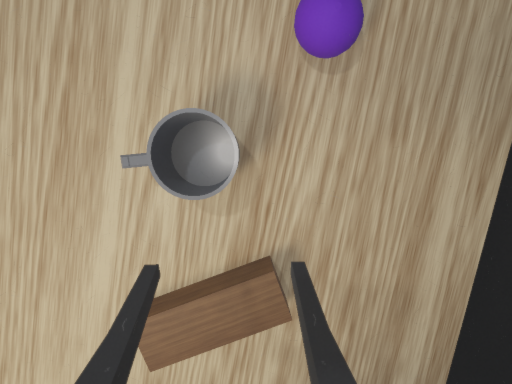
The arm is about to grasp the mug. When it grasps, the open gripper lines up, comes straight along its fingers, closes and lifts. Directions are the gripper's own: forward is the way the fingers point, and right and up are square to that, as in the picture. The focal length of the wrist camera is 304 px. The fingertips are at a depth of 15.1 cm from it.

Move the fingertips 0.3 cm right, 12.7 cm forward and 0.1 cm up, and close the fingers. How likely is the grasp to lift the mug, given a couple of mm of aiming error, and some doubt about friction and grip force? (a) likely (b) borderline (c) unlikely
b

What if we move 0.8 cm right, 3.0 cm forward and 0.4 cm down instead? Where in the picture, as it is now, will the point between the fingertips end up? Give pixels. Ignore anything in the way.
(242, 237)

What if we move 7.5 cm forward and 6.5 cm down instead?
(233, 266)
